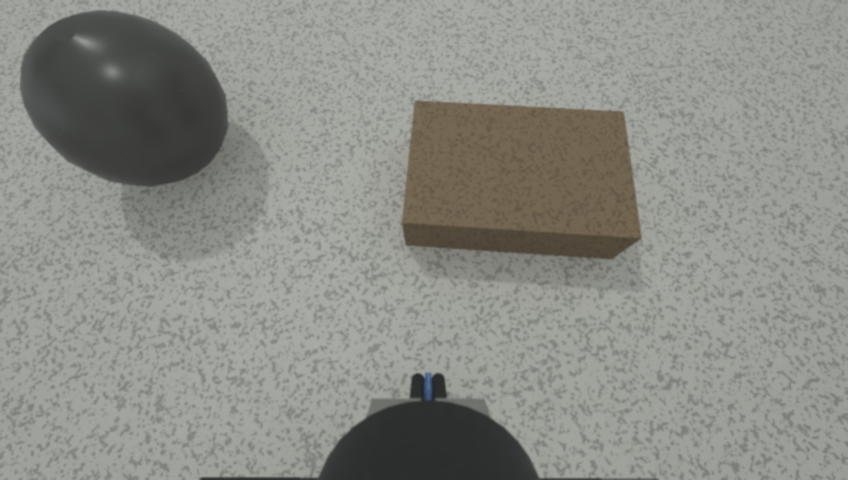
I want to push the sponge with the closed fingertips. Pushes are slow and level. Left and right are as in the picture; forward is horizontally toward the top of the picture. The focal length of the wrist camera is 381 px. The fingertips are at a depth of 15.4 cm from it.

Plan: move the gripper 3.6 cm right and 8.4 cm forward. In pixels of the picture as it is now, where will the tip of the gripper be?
(501, 206)

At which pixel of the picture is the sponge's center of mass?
(512, 179)

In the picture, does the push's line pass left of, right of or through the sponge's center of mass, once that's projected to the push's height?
Through it

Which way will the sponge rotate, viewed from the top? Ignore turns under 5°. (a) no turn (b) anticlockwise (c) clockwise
a
